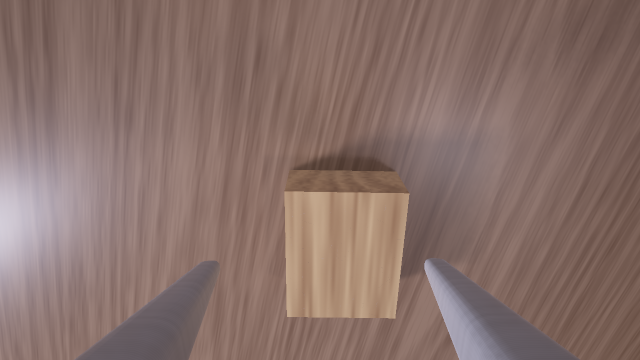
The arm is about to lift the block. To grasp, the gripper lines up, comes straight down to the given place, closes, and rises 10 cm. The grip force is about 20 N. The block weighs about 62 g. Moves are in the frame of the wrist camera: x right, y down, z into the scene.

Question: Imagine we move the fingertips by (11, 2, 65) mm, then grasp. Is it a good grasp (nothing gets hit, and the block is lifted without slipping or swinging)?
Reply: Yes
